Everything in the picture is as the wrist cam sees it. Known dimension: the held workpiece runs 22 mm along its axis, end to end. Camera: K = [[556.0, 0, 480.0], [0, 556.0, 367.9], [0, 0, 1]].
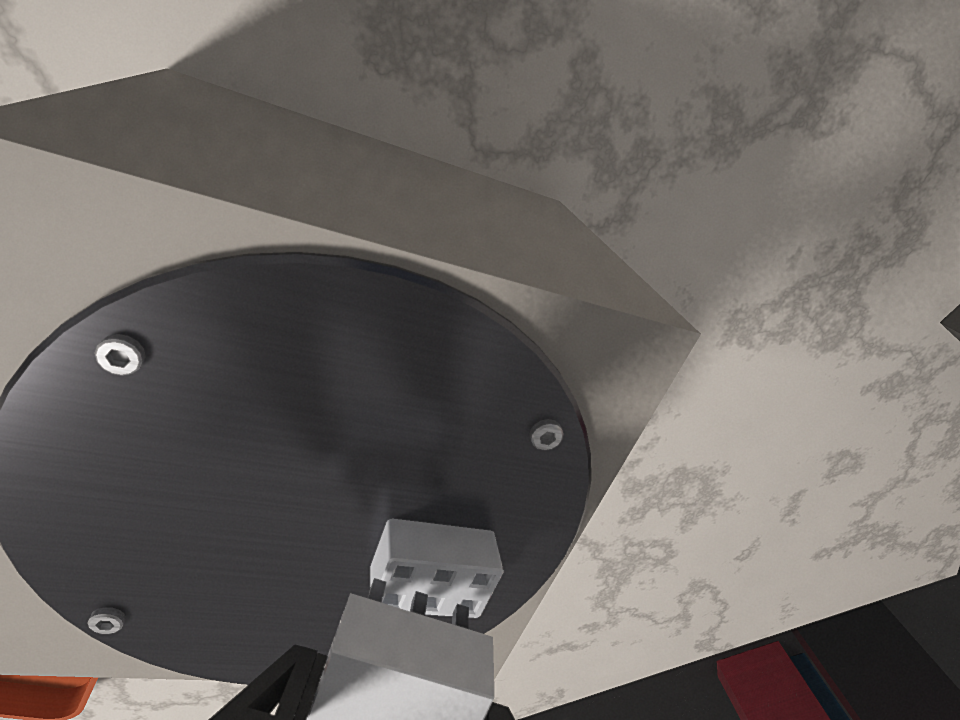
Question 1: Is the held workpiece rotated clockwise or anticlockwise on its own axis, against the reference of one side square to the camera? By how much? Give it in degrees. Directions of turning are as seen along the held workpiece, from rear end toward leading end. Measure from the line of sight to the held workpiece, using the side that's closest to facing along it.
clockwise, 11°

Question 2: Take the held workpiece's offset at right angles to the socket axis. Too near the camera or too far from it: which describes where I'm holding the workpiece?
Too near the camera.

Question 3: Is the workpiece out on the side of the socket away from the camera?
No

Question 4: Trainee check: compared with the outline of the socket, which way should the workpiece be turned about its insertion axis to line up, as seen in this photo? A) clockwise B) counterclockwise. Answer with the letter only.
B

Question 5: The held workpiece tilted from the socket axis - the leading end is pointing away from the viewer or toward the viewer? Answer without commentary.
away

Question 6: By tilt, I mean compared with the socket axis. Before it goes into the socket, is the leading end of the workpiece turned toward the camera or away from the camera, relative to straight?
away

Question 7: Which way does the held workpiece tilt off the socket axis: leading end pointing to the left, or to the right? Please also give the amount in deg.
right, 9°

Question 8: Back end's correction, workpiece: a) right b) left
a
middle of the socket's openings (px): [437, 591]
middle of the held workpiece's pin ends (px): [413, 614]
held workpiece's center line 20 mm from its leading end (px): [397, 708]
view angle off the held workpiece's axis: 41°
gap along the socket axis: 5 mm
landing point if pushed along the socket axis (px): [411, 590]
